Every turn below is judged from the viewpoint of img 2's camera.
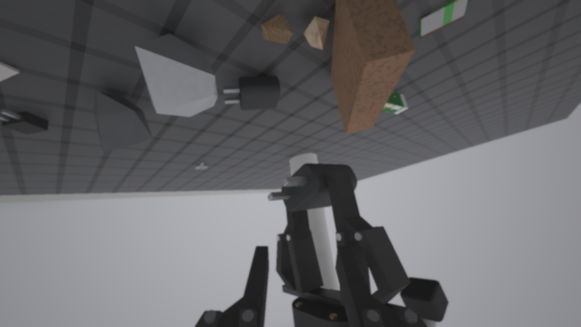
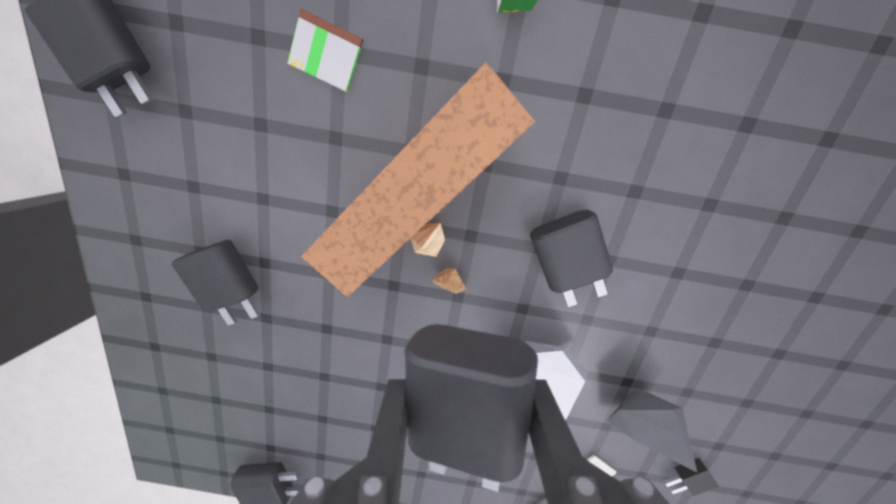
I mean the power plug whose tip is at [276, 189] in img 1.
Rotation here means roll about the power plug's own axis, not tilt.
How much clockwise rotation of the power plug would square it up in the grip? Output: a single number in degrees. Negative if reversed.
-18.1
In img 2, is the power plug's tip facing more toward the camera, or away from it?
Away
